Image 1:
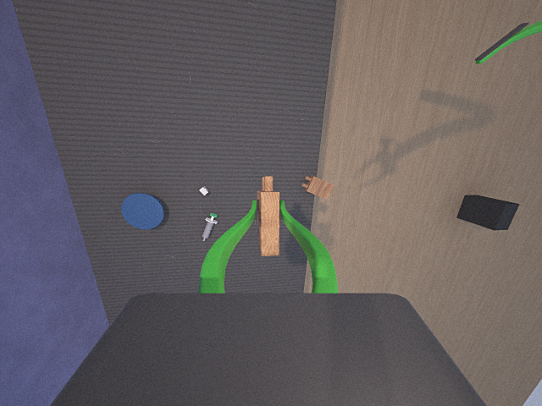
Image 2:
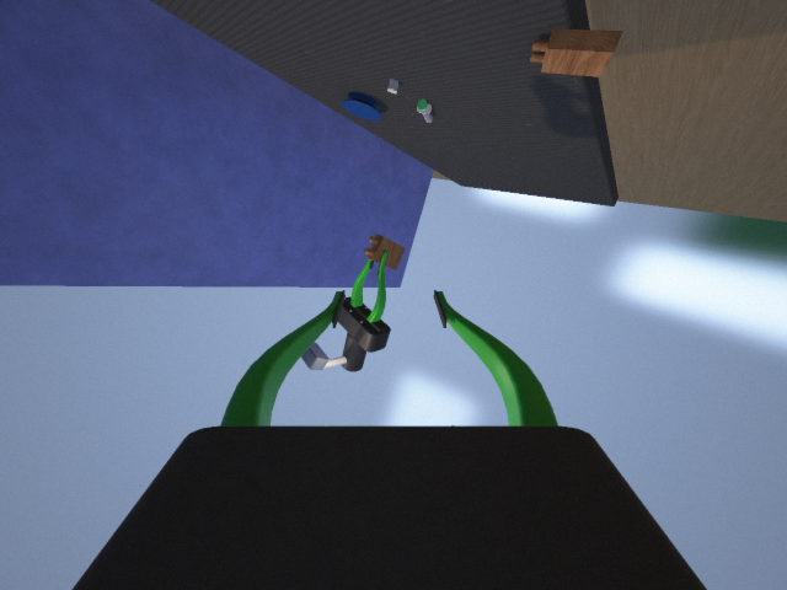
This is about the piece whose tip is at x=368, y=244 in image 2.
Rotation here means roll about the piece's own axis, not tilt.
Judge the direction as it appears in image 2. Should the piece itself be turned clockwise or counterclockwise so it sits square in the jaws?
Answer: Clockwise
